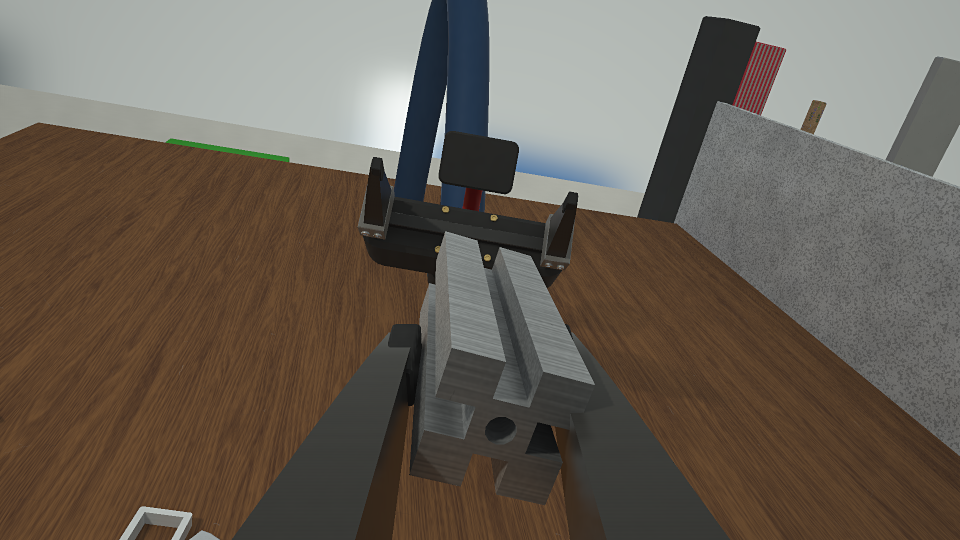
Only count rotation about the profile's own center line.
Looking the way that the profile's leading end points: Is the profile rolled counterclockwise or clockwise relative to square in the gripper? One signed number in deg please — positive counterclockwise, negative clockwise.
-17.8
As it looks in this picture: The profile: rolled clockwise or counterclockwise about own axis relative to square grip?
Clockwise
